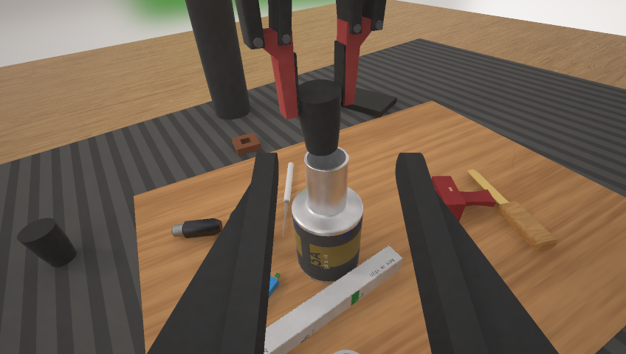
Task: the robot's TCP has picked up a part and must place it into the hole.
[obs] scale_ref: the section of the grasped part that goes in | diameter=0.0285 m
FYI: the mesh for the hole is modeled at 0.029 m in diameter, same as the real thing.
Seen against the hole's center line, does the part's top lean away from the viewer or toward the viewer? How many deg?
Toward, 5°

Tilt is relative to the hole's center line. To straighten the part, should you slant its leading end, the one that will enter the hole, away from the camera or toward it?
toward

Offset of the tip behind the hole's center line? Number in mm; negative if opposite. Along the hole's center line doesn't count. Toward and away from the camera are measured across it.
5.5

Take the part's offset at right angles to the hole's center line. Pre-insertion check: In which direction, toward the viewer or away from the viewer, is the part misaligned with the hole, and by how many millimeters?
Away from the viewer, 5.5 mm

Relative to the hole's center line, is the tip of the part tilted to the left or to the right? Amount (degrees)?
Right, 2°

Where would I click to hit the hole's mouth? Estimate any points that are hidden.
(326, 157)

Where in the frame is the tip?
(321, 145)

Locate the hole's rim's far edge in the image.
(326, 146)

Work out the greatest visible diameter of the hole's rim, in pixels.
39 px

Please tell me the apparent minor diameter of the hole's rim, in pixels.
23 px

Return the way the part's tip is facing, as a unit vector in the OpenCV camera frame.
[0.08, 0.70, 0.71]

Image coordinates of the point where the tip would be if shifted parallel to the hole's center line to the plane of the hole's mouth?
(322, 152)

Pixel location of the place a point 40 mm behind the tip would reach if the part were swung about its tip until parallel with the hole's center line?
(320, 94)
